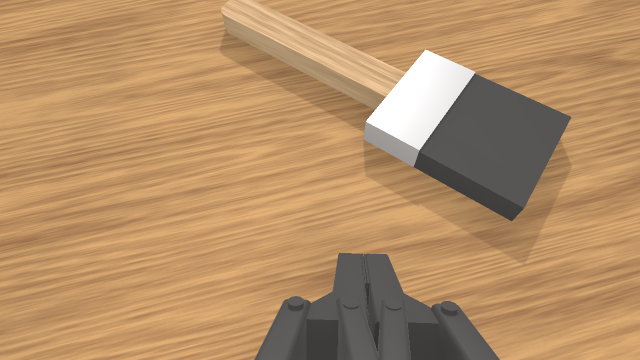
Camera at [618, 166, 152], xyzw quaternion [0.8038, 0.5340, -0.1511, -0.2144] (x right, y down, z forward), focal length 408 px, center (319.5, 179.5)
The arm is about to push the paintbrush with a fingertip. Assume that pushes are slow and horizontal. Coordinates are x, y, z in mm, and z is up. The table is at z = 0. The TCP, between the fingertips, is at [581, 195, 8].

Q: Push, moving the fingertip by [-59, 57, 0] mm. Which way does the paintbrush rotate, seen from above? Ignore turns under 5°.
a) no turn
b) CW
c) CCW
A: c

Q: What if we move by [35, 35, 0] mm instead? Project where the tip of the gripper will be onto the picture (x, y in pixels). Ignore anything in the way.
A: [501, 328]
